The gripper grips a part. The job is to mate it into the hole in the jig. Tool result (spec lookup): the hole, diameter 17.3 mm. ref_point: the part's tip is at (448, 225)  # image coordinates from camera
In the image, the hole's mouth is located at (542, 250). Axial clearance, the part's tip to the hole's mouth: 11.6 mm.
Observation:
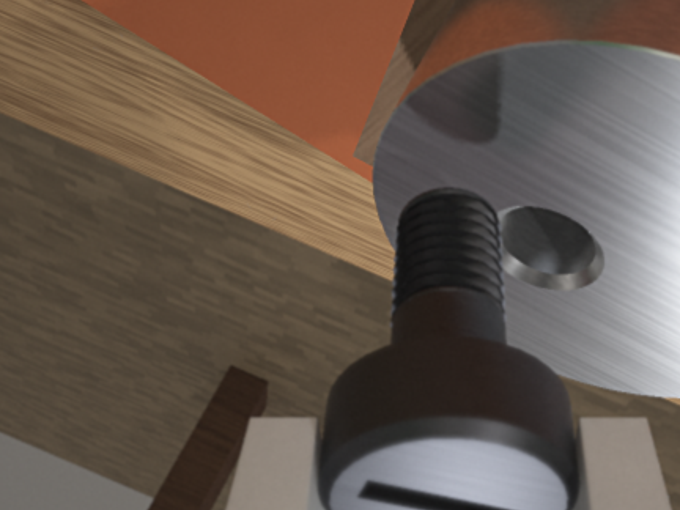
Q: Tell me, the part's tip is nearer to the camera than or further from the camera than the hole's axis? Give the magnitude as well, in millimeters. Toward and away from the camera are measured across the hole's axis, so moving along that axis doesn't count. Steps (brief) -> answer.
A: Tip at (448, 225), hole at (542, 250)
Gap along the axis ≈ 11.6 mm
Pushed straight in, it lands at (473, 171)
Its miss has a component of 45.8 px nearer to the camera
Scale that way ≈ 3.88 px/mm
Offset = 45.8 / 3.88 = 11.8 mm
Final answer: 11.8 mm nearer
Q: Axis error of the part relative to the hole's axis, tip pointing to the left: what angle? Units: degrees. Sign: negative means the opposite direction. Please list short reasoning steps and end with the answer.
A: Tip at (448, 225)
30 mm back along its center line: (448, 380)
If it were straight, that would be at (372, 388)
The difference has a component of 67.9 px to the right
At about 7.6 px/mm, that's 67.9 / 7.6 = 8.9 mm
Its tail end leans asin(8.9 / 30) = 17° that way, so its tip points to the left
Final answer: 17
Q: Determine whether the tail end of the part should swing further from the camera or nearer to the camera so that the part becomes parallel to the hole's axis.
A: Further
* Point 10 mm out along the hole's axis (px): (525, 295)
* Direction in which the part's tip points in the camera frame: [0.00, -0.74, 0.67]
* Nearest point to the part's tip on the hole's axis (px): (522, 303)
